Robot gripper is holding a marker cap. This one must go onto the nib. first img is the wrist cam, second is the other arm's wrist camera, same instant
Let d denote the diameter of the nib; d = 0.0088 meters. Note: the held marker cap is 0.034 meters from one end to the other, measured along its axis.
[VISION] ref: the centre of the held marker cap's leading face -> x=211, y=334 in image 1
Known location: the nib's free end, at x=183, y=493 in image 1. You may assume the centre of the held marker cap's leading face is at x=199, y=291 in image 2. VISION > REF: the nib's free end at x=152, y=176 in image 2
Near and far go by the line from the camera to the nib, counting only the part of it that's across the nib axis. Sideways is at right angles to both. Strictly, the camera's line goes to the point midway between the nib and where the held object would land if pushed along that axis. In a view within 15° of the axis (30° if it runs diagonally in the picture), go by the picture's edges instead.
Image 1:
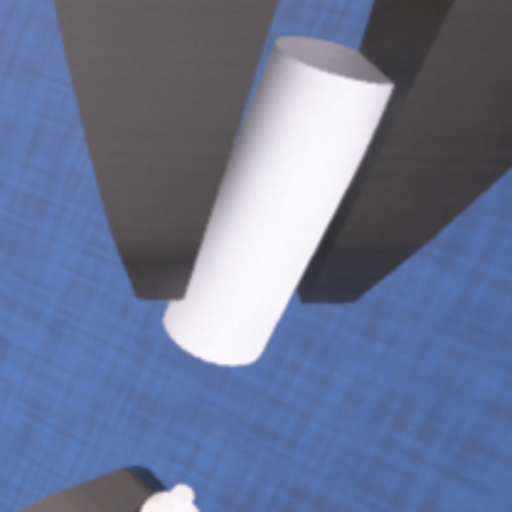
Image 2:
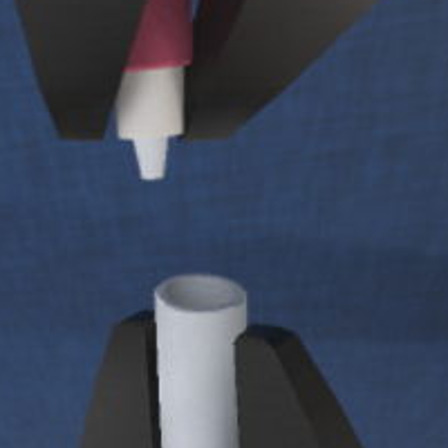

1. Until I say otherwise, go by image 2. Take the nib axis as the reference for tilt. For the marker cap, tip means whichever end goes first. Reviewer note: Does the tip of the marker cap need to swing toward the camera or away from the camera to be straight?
The tip needs to swing 8.5° away from the camera.
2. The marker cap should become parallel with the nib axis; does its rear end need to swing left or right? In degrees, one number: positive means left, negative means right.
-0.9
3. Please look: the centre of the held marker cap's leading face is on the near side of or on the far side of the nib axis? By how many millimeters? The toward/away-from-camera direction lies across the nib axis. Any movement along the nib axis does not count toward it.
far side, 9.1 mm
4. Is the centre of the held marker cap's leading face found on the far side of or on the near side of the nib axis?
far side
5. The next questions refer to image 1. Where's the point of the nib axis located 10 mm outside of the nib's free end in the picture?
x=205, y=446
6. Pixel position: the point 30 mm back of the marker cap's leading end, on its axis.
x=319, y=100
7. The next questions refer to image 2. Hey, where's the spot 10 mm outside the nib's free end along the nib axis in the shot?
x=156, y=250
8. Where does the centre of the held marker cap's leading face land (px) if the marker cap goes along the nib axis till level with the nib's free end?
x=194, y=163
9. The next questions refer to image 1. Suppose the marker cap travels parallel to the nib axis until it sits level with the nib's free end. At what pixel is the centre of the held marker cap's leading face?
x=171, y=430
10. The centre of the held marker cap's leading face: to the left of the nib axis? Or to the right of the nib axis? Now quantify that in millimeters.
left, 4.7 mm
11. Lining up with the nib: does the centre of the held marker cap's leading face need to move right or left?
right
